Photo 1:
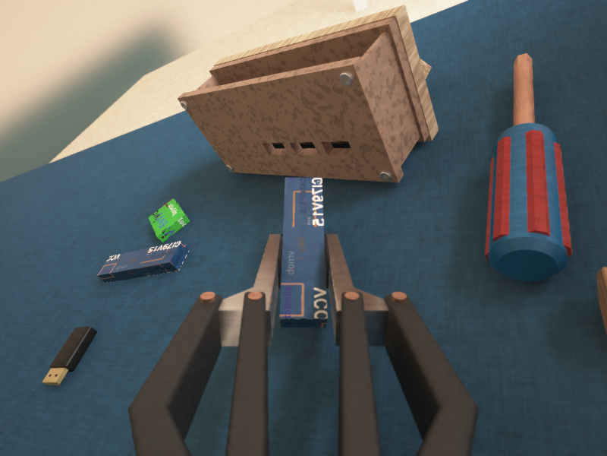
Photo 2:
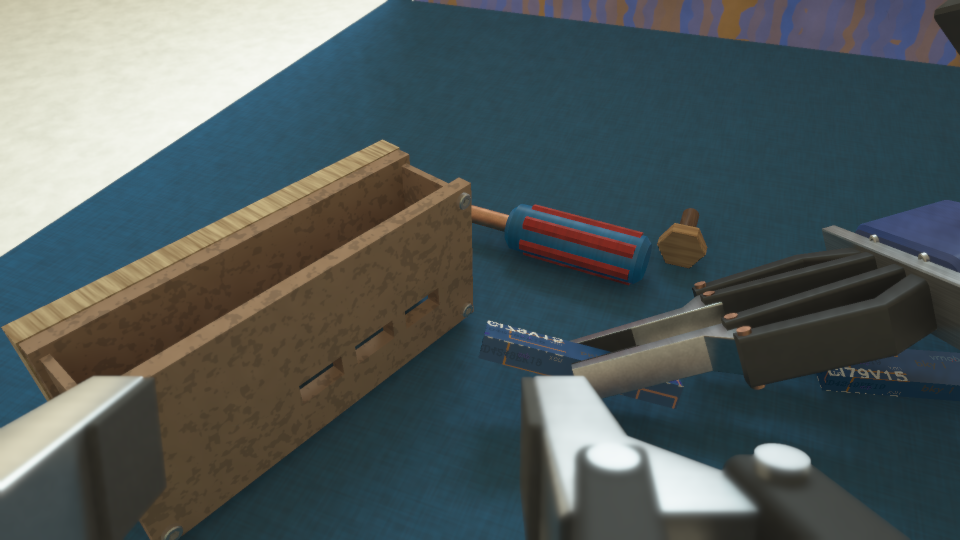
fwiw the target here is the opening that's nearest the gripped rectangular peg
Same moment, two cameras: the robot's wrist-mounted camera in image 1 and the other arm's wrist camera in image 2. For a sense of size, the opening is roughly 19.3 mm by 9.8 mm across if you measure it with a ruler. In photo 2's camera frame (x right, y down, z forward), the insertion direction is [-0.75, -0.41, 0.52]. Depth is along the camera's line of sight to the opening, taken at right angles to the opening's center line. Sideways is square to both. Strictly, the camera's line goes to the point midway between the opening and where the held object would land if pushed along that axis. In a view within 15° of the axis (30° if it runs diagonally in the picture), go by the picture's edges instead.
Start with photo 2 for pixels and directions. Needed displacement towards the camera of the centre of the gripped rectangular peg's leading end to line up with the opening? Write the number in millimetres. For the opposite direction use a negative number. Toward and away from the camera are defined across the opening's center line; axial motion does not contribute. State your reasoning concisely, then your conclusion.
Photo 2: tip at (483, 338), opening at (422, 308)
Photo 1: tip at (303, 183), opening at (337, 148)
Let g be the gap along the axis, d the offset away from photo 2's camera, and s the offset downward in photo 2
s ≈ -2.4 mm
In photo 2 it looks 26.0 mm out along the axis: 0.83 g + 0.55 d = 26.0
In photo 1 it looks -2.8 mm across the axis (right is positive): 1.0 d - 0.02 s = -2.8
Solving: g = 33.2 mm, d = -2.8 mm
Answer: -2.8

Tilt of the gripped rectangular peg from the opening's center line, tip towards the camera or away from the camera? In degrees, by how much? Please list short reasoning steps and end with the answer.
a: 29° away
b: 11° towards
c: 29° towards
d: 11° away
If it were straight, the gripped rectangular peg would be seen about 62° from end-on
It's seen about 91° from end-on
Its rear end leans 91 - 62 = 29° away from the camera, so its tip points towards the camera
Answer: c

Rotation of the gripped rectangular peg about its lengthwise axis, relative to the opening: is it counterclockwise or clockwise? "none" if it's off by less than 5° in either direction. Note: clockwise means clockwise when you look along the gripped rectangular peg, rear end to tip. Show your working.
Across its tip, its midline runs from (480, 349) to (485, 327)
Matched to the opening, that would run from (481, 346) to (485, 330)
So it's rolled about 29° clockwise
Answer: Clockwise

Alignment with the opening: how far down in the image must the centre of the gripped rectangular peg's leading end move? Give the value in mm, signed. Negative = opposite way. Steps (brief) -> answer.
Tip at (483, 338), opening at (422, 308)
Gap along the axis ≈ 33.1 mm
Pushed straight in, it lands at (422, 301)
Its miss has a component of 5.9 px up in the image
Scale that way ≈ 2.43 px/mm
Offset = 5.9 / 2.43 = 2.4 mm
Answer: 2.4

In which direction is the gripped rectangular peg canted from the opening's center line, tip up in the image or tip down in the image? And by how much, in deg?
Down, 17°

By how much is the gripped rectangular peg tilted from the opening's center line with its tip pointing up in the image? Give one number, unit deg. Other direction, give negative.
-17
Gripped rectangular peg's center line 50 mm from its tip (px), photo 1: (303, 267)
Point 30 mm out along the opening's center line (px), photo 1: (309, 184)
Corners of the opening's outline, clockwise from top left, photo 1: (321, 141), (348, 141), (354, 155), (327, 155)
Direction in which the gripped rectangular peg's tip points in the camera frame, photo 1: [0.00, -0.81, 0.59]
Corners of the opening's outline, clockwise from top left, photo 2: (404, 311), (438, 287), (439, 305), (406, 329)
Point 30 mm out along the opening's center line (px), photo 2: (476, 342)
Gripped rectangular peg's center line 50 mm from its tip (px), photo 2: (609, 371)
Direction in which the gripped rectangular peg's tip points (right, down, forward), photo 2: [-0.97, -0.25, 0.02]
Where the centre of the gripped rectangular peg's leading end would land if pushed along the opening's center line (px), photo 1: (335, 143)
